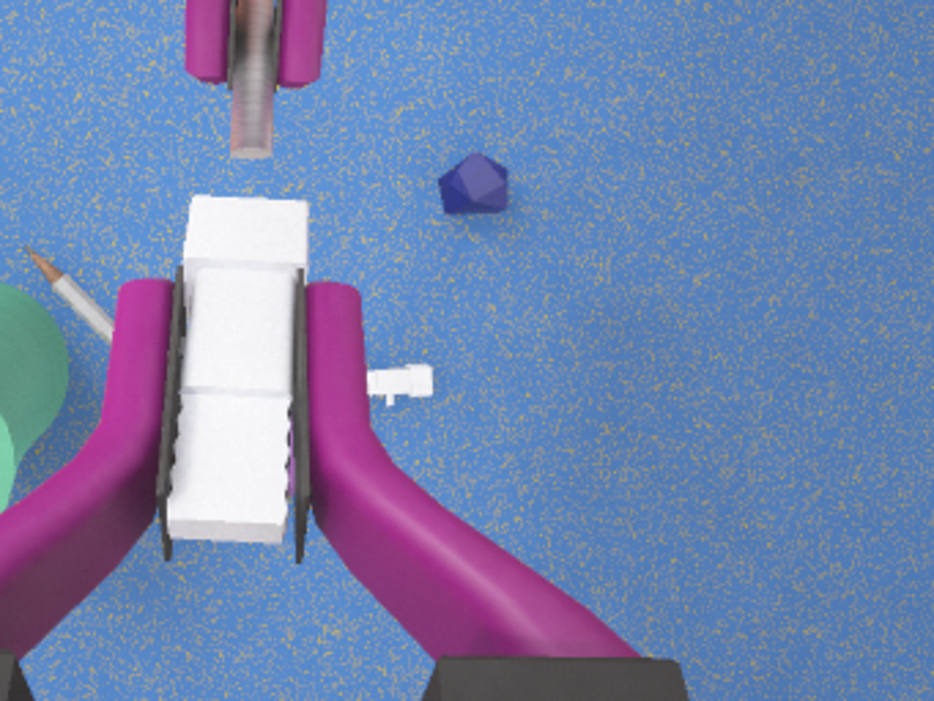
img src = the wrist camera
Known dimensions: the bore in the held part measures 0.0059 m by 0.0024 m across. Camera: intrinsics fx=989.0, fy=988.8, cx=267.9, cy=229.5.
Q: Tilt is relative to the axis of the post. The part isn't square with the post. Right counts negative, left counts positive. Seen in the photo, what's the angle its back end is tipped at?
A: 2.3°
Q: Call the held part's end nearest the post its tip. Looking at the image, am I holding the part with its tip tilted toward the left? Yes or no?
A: No
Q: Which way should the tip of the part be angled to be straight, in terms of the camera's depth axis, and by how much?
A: Toward the camera, 2.3°
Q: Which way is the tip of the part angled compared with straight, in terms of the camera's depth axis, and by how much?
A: Away from the camera, 2.3°
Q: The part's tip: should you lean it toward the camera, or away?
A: toward
